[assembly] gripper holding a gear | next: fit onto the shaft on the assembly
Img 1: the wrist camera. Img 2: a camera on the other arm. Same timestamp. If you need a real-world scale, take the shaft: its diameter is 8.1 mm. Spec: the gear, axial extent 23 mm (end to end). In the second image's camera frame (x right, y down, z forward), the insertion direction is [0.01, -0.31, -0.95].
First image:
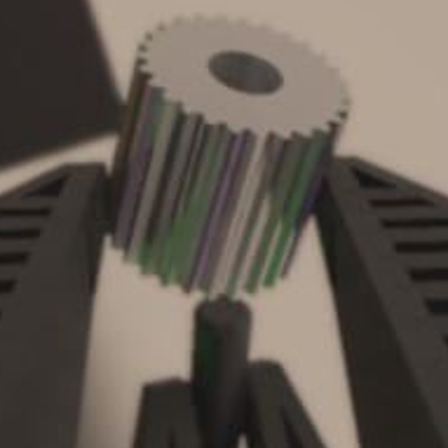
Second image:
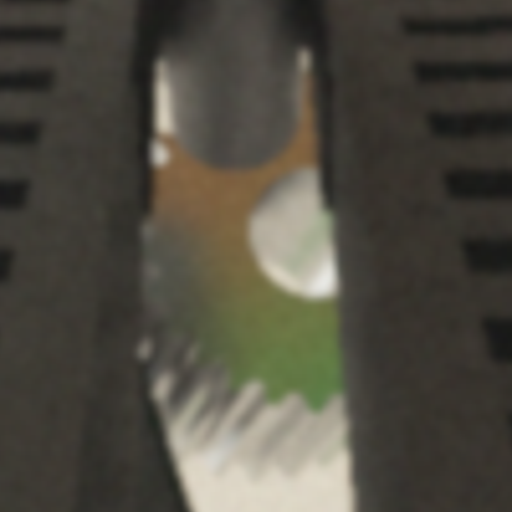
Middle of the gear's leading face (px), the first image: [199, 230]
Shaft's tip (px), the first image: [223, 309]
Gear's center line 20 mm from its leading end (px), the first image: [239, 93]
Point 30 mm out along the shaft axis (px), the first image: [238, 122]
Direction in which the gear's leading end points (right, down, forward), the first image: [-0.24, 0.77, 0.58]
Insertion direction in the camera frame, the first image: [-0.07, 0.78, 0.62]
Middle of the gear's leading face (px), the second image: [315, 231]
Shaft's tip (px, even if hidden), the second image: [235, 111]
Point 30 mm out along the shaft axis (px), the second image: [237, 233]
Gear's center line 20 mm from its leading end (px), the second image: [261, 308]
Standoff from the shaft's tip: 17.2 mm
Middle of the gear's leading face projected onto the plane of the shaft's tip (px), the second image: [321, 161]
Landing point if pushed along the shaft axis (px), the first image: [193, 333]
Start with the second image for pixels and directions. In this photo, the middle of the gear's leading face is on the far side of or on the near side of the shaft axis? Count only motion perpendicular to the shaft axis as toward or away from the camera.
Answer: Near side
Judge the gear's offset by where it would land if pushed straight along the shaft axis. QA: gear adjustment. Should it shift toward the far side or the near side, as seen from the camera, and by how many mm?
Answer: Far side, 2.9 mm
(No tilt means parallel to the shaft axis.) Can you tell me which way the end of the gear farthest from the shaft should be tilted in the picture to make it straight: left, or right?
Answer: Right
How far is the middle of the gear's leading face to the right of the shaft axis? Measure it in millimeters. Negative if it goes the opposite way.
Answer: 5.3
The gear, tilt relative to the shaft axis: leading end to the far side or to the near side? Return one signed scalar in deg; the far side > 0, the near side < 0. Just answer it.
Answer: 3
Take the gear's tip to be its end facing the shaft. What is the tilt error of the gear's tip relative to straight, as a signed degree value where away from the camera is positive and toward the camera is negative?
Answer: +3°
